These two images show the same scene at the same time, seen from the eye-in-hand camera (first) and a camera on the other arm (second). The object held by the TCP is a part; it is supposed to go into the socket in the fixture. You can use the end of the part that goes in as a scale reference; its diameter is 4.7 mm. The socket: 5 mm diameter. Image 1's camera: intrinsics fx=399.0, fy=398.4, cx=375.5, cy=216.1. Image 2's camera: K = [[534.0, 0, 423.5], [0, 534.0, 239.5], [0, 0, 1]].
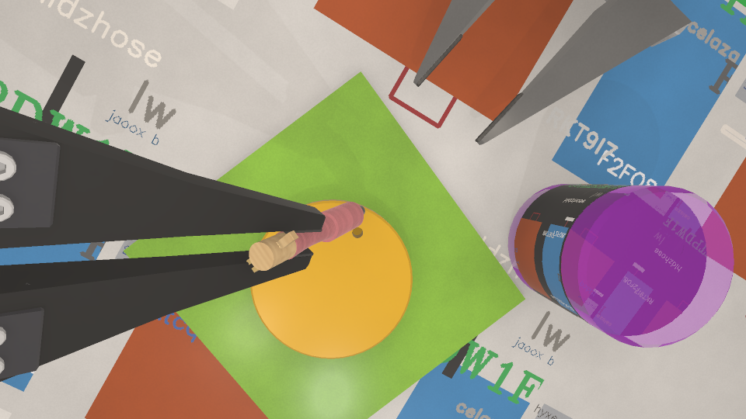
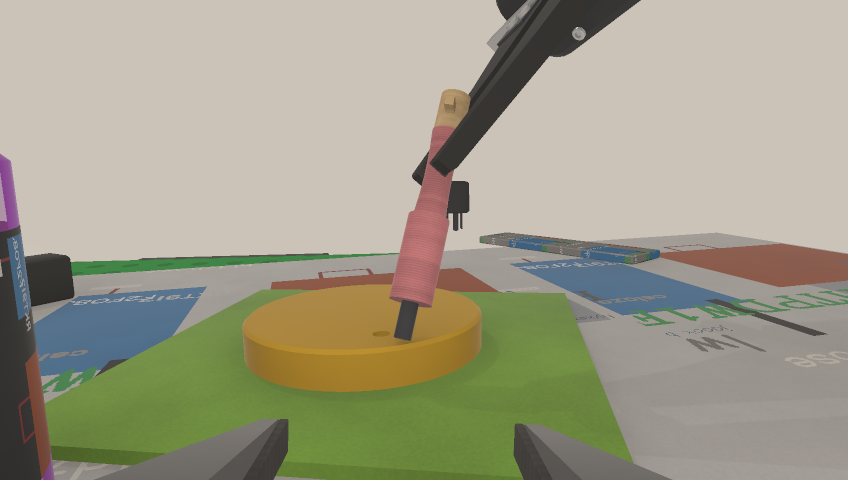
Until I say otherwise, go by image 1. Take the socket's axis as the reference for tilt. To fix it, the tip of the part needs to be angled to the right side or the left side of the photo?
It needs to be angled to the left side.
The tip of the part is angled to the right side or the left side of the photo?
It is angled to the right side.
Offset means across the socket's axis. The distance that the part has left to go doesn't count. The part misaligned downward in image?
No
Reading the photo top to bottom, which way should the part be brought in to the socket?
Toward the bottom
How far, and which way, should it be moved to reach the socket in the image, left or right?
1.3 mm left
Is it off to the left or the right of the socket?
right
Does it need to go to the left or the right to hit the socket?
left
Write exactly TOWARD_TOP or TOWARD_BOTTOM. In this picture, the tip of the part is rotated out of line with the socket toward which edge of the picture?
TOWARD_TOP
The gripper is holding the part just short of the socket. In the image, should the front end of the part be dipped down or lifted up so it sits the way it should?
down
